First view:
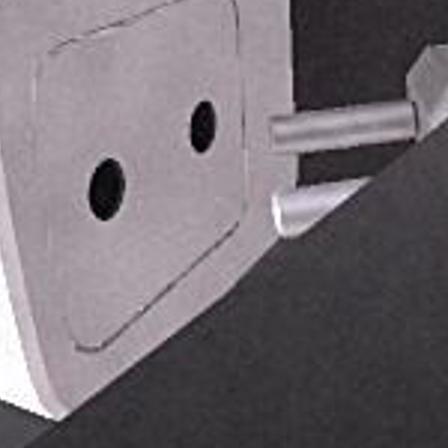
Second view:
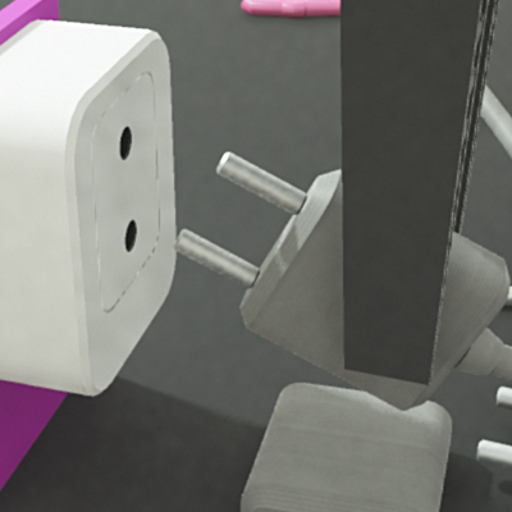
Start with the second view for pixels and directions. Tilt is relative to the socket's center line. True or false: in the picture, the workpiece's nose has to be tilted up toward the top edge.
False
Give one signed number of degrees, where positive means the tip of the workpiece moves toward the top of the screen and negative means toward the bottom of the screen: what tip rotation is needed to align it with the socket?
-21
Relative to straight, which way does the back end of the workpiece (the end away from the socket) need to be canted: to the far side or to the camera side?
Camera side
